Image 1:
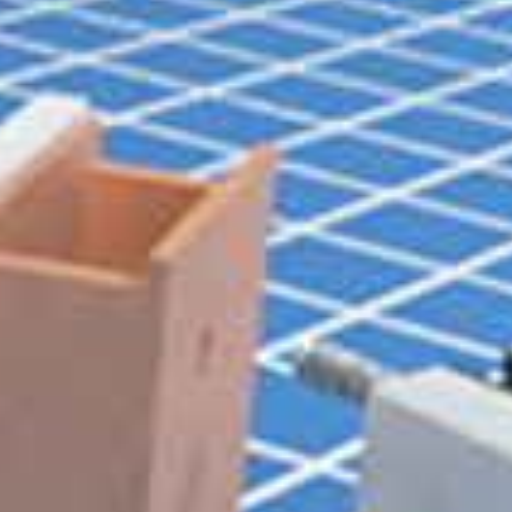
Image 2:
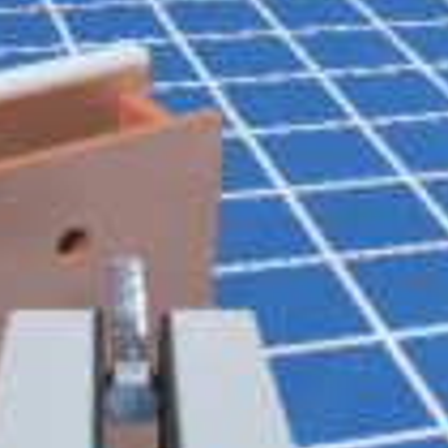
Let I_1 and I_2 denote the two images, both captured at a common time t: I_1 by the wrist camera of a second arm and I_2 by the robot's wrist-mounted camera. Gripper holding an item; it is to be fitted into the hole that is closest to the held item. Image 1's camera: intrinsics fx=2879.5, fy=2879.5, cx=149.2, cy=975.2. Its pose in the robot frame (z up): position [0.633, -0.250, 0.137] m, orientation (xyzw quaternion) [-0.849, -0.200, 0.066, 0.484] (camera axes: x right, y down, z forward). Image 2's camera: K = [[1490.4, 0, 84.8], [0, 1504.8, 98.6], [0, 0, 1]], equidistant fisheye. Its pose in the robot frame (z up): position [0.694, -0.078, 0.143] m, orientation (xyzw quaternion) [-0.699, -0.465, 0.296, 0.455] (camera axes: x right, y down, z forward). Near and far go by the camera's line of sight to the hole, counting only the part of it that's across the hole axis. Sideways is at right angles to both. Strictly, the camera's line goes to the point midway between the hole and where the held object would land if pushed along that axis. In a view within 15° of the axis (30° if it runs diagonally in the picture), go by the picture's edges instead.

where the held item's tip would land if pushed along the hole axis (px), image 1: (210,343)
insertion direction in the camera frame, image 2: [-0.52, -0.36, 0.78]
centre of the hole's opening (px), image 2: (73,244)
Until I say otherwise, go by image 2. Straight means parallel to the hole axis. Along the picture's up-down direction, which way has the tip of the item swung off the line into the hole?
Upward
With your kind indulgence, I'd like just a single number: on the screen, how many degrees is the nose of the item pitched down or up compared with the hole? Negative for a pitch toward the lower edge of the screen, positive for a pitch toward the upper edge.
+22°
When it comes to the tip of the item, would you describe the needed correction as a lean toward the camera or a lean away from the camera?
Toward
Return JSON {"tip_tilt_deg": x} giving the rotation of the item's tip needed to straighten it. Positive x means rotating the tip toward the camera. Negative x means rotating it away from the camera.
{"tip_tilt_deg": 23}
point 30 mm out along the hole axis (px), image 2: (208,358)
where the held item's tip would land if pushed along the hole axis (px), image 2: (89,238)
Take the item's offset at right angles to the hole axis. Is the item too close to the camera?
No.
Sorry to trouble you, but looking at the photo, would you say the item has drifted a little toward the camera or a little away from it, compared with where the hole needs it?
away
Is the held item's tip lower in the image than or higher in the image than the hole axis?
higher
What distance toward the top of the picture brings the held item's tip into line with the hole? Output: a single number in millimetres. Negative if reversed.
-2
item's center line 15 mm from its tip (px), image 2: (129,335)
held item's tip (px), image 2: (127,269)
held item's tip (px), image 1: (307,360)
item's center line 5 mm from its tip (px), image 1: (346,376)
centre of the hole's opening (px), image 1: (203,354)
